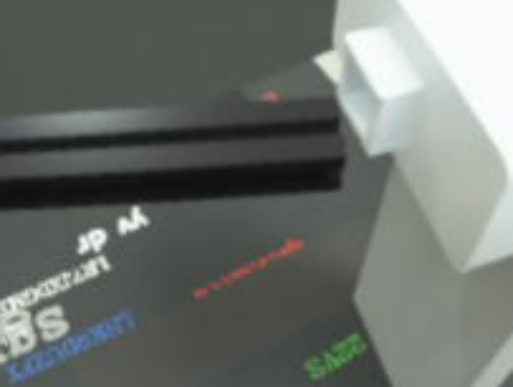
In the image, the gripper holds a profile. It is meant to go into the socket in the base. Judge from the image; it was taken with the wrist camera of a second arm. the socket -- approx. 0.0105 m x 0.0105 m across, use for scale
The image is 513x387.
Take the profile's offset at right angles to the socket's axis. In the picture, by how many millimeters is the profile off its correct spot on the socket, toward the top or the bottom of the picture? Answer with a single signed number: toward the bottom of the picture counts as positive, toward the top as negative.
+7 mm
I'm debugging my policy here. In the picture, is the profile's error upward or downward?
Downward
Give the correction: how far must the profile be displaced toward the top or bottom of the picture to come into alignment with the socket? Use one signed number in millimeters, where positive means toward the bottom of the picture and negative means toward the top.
-7 mm
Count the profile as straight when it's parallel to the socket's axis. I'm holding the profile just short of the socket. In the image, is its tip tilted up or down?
Down
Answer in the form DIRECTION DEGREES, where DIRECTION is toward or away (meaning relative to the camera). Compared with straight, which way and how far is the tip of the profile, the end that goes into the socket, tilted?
toward 10
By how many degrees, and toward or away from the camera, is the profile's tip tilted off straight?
10 degrees, toward the camera.
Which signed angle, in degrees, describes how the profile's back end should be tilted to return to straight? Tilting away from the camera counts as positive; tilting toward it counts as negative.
-10°
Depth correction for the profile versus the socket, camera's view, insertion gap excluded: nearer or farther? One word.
farther
